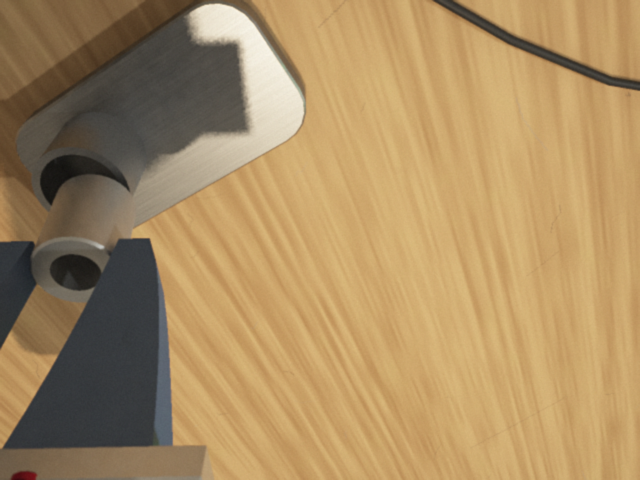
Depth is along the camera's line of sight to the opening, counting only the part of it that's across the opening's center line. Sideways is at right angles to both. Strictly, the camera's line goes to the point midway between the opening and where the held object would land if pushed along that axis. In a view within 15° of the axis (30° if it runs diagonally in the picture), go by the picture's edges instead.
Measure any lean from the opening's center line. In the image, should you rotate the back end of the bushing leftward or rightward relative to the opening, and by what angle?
Leftward, 5.5°

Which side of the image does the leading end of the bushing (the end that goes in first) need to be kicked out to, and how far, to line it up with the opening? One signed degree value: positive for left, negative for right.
-5.5°

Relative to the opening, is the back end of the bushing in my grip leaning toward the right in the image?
Yes

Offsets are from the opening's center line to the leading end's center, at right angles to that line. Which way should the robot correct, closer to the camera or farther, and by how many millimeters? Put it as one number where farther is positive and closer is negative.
-1.1 mm

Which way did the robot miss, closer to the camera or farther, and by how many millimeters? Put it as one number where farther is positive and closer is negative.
+1.1 mm

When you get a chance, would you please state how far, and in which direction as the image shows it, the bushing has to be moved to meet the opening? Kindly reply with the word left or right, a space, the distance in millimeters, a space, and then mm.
left 5.5 mm

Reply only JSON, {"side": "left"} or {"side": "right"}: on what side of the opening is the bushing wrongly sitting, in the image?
{"side": "right"}

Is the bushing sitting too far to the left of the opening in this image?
No
